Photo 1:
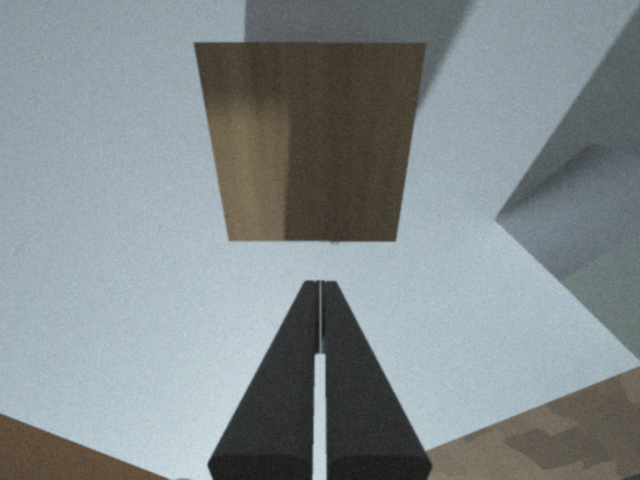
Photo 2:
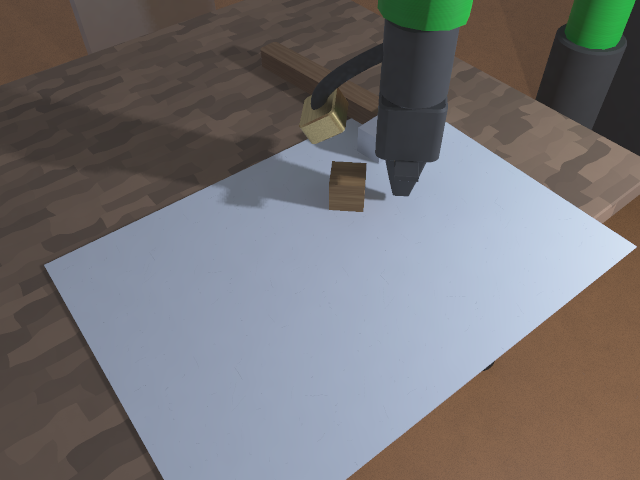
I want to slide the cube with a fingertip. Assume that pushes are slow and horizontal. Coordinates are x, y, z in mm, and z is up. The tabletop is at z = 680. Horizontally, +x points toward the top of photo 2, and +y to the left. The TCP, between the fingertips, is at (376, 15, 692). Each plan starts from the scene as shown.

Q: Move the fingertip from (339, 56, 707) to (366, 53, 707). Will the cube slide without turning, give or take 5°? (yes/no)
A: no

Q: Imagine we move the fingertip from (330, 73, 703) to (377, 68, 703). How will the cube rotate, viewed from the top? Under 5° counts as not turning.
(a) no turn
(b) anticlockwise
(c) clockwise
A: a

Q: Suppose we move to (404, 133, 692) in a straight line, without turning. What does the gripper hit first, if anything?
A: The cube

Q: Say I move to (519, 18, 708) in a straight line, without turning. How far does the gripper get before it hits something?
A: About 57 mm

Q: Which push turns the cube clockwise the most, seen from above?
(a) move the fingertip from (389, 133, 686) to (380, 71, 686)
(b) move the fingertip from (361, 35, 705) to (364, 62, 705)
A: (b)

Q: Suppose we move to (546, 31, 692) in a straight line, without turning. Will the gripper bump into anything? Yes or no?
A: Yes
